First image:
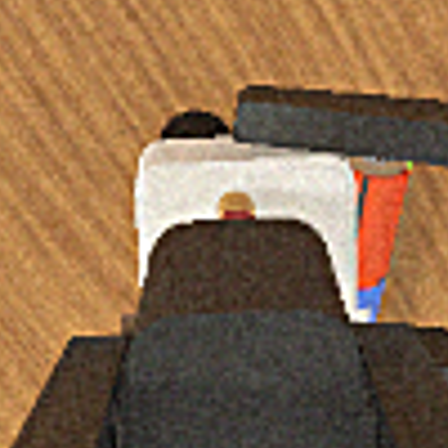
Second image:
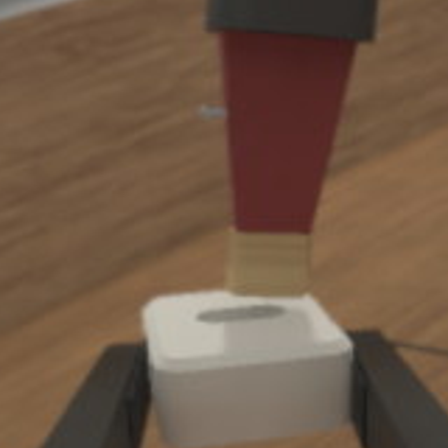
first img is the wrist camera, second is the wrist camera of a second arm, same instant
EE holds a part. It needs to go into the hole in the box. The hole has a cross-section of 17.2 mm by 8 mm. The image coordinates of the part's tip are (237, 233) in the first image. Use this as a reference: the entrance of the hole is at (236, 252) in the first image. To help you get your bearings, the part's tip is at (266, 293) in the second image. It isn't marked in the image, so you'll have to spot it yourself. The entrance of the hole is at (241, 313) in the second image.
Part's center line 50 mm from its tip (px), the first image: (241, 322)
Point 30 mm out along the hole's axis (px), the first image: (240, 324)
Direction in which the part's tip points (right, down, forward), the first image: [0.00, -0.24, 0.97]
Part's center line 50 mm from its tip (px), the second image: (288, 24)
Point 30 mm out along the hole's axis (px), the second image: (233, 155)
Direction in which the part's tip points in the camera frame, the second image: [-0.07, 0.96, 0.25]
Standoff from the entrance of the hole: 3.6 mm
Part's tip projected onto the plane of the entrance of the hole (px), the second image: (267, 311)
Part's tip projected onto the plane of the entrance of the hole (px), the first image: (236, 226)

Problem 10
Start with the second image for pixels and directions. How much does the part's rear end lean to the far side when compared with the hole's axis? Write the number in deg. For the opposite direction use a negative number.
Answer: +2

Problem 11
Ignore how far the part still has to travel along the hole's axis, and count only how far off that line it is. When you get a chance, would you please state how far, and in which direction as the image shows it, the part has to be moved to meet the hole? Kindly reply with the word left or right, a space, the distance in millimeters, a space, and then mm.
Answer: left 5.0 mm

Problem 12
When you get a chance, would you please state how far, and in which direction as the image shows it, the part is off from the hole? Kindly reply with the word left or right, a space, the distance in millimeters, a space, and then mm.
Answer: right 5.0 mm
